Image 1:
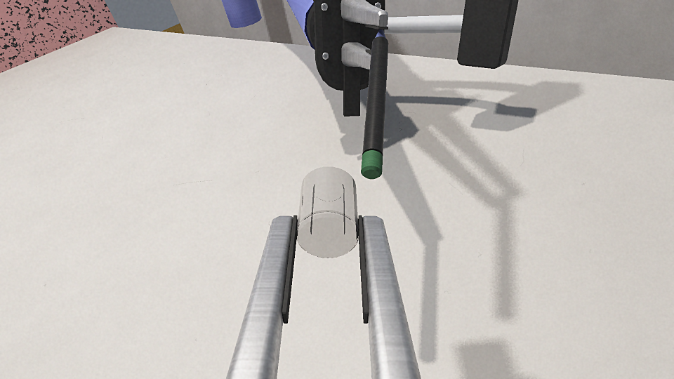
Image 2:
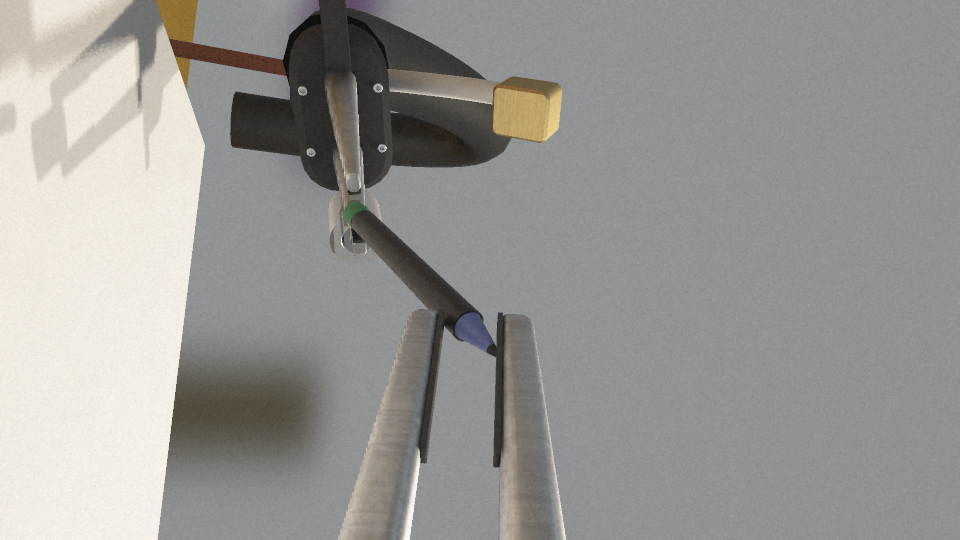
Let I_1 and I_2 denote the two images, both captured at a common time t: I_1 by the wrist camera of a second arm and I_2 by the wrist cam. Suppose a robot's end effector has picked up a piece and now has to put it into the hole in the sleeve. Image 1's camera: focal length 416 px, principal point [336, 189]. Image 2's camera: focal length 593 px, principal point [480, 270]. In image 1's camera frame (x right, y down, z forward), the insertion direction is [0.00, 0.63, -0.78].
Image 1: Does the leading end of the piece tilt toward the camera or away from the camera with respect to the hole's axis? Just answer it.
Away
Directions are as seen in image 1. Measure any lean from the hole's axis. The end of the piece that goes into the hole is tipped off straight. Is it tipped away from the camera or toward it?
away
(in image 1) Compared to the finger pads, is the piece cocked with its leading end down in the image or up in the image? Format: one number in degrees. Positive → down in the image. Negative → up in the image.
+31
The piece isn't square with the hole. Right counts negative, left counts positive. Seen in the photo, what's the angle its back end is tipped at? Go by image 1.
-7°
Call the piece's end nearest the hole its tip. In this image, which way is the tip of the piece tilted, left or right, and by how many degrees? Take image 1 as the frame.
Left, 7 degrees
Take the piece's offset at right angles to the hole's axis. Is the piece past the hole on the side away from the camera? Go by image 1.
Yes
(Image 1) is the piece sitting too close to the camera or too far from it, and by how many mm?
too far from the camera, 1.2 mm
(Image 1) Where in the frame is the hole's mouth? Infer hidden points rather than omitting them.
[328, 188]
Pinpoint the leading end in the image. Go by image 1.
[371, 174]
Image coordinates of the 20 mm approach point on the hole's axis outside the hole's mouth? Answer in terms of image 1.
[329, 157]
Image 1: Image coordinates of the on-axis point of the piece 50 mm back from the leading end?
[377, 86]
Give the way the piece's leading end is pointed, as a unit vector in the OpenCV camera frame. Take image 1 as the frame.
[-0.10, 0.81, -0.58]
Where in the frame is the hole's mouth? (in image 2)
[357, 240]
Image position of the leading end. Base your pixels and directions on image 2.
[354, 212]
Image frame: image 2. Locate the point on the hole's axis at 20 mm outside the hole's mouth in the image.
[361, 269]
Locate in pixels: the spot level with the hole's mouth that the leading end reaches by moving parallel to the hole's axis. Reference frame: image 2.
[352, 200]
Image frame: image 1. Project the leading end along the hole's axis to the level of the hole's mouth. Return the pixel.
[372, 189]
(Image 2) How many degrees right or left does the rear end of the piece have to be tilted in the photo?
16° left.
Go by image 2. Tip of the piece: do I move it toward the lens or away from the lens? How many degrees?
Toward the lens, 6°
